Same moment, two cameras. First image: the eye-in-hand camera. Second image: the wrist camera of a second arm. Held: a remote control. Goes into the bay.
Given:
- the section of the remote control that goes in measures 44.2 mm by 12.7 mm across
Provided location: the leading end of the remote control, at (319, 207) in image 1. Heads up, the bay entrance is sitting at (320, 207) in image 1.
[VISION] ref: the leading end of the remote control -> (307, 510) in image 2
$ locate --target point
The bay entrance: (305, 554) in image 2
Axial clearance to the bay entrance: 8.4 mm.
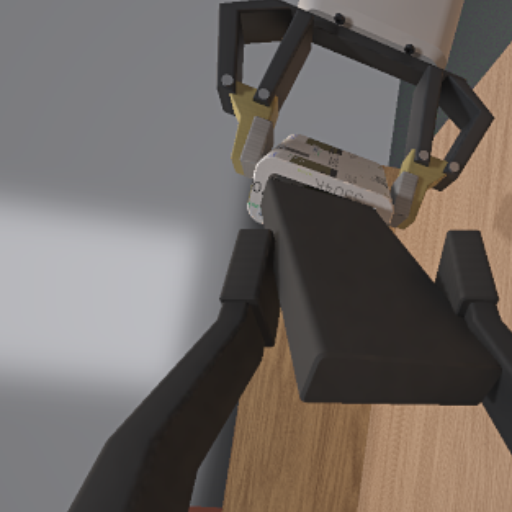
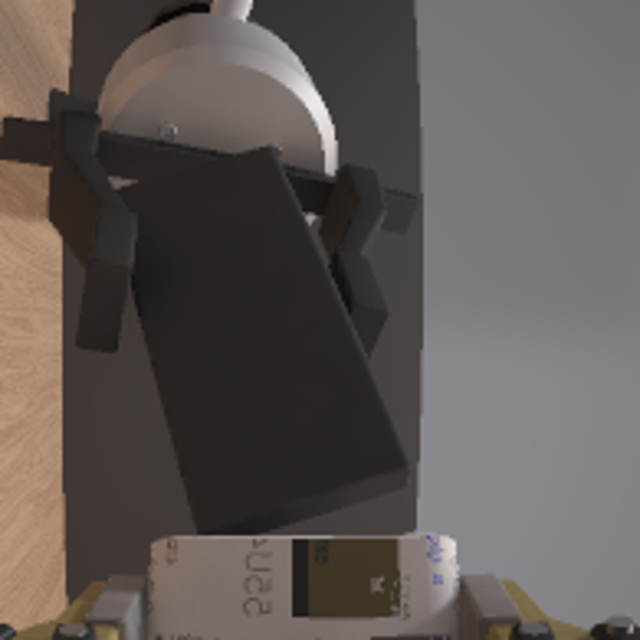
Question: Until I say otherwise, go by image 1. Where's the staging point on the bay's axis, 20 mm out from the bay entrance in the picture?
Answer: (315, 223)

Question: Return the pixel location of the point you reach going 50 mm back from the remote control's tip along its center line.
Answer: (354, 274)

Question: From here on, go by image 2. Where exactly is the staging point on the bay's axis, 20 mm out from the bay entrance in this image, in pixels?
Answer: (305, 462)

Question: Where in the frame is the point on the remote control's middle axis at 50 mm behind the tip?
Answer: (238, 311)

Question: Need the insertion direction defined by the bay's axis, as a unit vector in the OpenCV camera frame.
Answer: [-0.04, 0.88, -0.48]

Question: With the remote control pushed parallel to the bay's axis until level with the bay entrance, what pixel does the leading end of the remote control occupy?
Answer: (307, 551)

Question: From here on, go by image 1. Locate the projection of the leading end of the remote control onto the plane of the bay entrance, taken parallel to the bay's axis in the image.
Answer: (321, 201)

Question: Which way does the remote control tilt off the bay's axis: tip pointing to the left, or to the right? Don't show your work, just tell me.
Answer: Left

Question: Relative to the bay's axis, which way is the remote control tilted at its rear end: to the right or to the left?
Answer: Right

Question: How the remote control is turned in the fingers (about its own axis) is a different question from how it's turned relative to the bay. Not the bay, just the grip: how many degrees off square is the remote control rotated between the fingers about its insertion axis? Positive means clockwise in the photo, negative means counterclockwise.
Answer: 21°

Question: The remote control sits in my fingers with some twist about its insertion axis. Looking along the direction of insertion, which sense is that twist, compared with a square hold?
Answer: Clockwise

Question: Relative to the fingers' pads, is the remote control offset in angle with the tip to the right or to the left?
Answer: Left

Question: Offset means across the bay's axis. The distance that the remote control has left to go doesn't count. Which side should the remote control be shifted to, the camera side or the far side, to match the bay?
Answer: The far side, 3 mm.

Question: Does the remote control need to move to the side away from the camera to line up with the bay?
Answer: Yes
